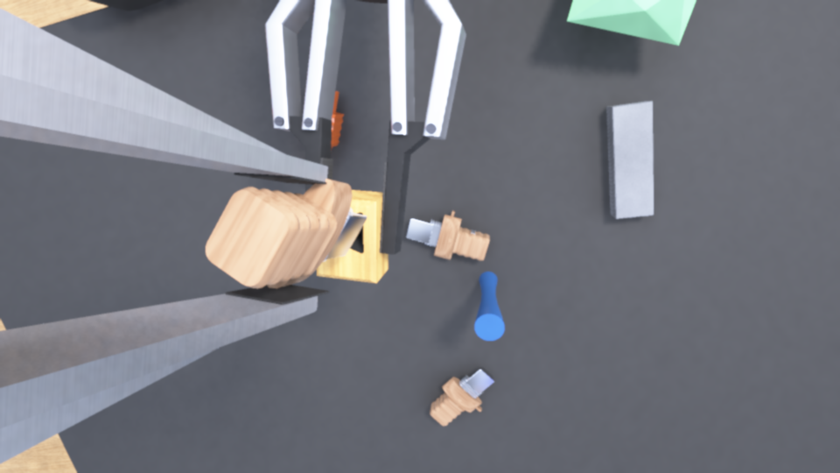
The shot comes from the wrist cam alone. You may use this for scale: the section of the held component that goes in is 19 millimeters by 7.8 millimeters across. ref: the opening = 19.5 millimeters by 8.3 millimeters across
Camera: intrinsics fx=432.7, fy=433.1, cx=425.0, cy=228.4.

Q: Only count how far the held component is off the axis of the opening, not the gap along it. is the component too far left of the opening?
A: no
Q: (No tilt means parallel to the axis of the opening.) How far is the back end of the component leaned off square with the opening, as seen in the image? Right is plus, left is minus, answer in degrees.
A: 2°
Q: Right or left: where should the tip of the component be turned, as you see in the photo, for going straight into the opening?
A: right
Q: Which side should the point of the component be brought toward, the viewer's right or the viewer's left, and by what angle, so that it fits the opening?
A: The viewer's right, 2°
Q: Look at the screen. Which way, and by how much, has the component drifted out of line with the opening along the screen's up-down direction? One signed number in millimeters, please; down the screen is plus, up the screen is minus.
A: -5.5 mm
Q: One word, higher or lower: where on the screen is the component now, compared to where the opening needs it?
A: higher
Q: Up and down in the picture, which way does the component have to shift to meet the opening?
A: Down
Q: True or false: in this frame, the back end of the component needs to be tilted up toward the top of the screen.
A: False
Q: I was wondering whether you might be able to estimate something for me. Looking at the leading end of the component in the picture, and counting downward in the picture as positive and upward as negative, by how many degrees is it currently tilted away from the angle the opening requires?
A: +16°
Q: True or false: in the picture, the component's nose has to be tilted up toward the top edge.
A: True
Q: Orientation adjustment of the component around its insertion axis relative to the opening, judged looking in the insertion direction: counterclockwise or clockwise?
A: counterclockwise
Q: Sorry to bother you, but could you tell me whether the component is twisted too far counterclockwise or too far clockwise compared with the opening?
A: Clockwise
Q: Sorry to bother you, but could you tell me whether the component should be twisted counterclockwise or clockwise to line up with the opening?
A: Counterclockwise
